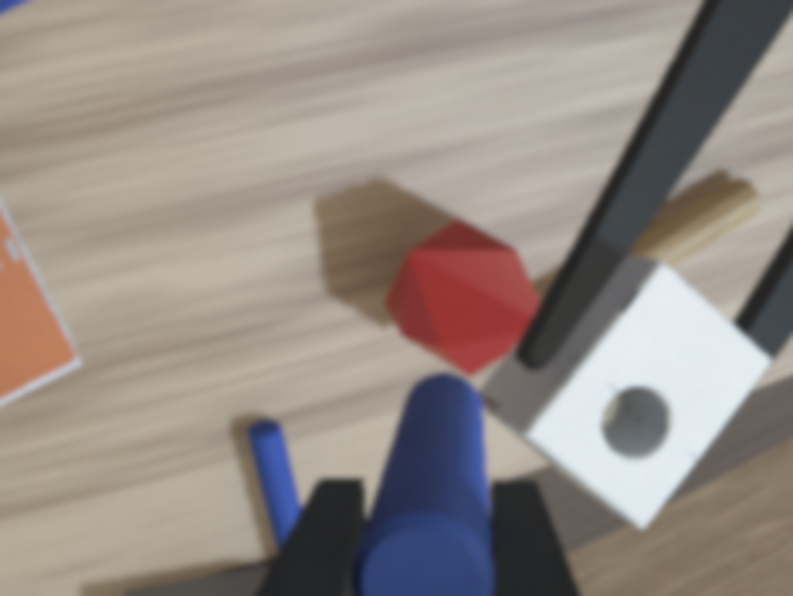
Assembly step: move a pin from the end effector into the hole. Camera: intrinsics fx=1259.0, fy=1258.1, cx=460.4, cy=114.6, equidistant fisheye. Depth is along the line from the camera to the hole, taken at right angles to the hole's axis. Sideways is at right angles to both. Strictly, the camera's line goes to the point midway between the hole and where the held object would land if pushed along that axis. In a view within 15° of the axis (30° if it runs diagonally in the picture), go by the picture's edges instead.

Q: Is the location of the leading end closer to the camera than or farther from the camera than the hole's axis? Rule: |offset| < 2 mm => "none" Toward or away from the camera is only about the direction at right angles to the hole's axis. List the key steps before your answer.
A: Leading end at [443, 410], hole at [636, 422]
Gap along the axis ≈ 8.4 mm
Pushed straight in, it lands at [426, 397]
Its miss has a component of 192.8 px closer to the camera
Scale that way ≈ 7.77 px/mm
Offset = 192.8 / 7.77 = 24.8 mm
So: Closer

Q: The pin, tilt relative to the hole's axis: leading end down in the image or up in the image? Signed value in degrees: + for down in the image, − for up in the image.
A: -7

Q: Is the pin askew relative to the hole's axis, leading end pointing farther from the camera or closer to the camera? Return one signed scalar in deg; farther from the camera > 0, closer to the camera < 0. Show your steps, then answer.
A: Leading end at [443, 410]
50 mm back along its center line: [428, 526]
If it were straight, that would be at [600, 527]
The difference has a component of 139.5 px closer to the camera
At about 12.69 px/mm, that's 139.5 / 12.69 = 11.0 mm
Its back end leans asin(11.0 / 50) = 13° that way, so its leading end points farther from the camera
So: +13

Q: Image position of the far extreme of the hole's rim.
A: [664, 439]

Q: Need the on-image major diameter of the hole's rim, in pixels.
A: 73 px

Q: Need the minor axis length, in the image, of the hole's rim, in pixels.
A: 66 px

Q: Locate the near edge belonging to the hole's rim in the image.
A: [607, 405]

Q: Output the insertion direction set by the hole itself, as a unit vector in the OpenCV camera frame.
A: [-0.24, 0.05, 0.97]

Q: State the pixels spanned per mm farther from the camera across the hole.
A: 7.3
